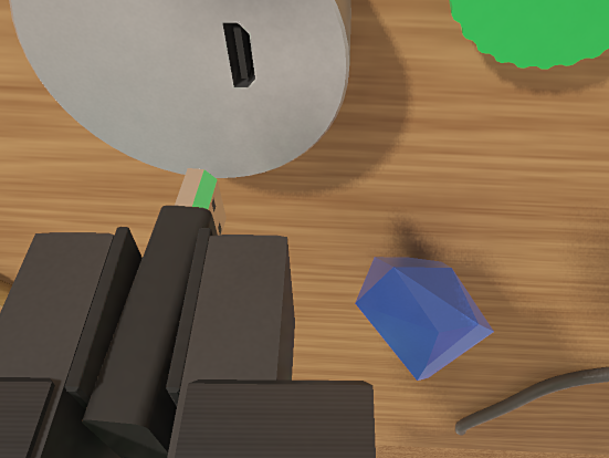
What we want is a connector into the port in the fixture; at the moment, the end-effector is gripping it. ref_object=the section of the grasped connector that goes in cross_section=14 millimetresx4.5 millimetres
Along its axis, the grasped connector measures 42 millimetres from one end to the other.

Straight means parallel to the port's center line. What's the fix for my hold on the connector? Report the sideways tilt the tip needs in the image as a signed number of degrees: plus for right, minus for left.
-2.8°

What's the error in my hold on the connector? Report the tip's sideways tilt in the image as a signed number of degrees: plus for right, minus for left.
2.8°

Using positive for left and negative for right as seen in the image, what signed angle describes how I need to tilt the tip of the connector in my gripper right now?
2.8°

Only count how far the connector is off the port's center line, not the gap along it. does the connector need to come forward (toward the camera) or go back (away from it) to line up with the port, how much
forward, 6.5 mm

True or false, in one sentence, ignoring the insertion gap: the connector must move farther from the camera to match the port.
False, it must not move farther from the camera.

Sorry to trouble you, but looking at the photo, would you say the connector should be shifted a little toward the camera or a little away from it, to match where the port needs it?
toward

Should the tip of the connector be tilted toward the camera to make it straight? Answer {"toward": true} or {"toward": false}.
{"toward": false}

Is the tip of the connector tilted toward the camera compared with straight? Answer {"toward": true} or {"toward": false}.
{"toward": true}

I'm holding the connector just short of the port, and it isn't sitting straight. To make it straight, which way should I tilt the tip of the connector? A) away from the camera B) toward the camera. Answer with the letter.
A
